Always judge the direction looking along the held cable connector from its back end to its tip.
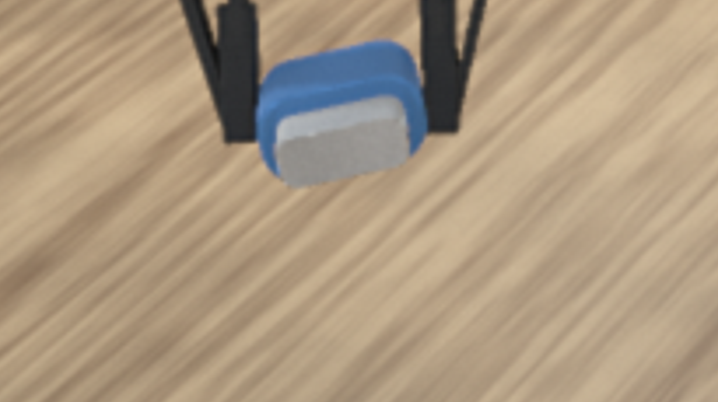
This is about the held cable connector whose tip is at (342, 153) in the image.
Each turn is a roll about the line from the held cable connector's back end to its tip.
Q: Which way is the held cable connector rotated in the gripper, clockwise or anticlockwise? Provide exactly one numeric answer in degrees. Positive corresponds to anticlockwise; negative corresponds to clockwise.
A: -9
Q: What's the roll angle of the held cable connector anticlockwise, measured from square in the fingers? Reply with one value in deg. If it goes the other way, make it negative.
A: -9
